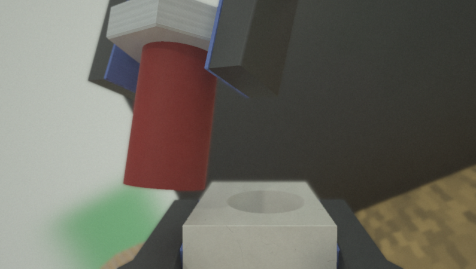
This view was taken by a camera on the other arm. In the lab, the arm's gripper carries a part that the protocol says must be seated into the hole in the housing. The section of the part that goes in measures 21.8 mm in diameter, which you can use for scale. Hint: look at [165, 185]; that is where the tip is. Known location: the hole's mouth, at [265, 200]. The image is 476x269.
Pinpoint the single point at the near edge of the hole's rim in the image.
[272, 213]

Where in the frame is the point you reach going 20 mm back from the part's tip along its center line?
[174, 114]

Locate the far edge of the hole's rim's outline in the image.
[260, 190]

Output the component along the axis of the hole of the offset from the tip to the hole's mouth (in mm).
8 mm

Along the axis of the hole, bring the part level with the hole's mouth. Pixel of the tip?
[165, 214]

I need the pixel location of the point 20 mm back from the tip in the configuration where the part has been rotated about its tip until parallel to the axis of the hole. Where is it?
[164, 113]

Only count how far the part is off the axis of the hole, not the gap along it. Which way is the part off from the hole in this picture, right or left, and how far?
Left, 30 mm

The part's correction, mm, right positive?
30 mm

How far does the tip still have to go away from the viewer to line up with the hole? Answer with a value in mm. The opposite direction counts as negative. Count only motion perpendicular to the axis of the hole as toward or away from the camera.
+10

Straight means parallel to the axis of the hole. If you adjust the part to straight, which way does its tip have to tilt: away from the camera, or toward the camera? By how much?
Away from the camera, 9 degrees

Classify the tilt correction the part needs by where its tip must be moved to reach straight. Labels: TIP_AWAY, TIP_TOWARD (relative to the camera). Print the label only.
TIP_AWAY

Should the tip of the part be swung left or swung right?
It should be swung right.

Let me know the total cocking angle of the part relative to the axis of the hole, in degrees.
11°
